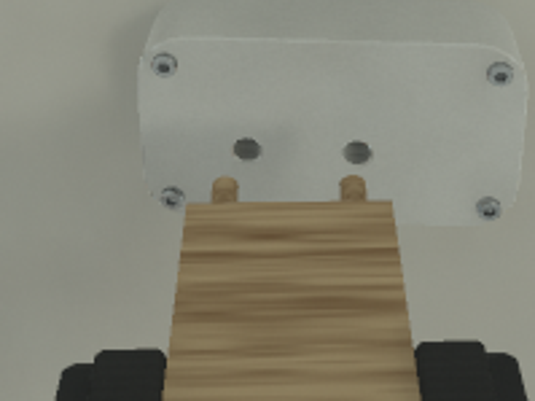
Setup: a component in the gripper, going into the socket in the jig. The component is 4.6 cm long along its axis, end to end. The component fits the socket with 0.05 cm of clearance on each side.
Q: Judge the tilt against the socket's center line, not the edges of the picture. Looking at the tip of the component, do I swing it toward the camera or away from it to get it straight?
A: Away
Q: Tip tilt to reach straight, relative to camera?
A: 3° away from the camera.
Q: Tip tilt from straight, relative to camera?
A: 3° toward the camera.
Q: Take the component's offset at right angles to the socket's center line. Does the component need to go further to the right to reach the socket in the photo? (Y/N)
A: Y
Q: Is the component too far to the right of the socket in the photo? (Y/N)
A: N
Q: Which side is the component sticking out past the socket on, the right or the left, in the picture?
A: left
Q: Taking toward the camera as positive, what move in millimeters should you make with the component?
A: -10.9 mm
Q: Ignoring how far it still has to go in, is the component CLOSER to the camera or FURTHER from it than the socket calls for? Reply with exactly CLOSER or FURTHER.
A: CLOSER
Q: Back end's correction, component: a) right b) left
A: b
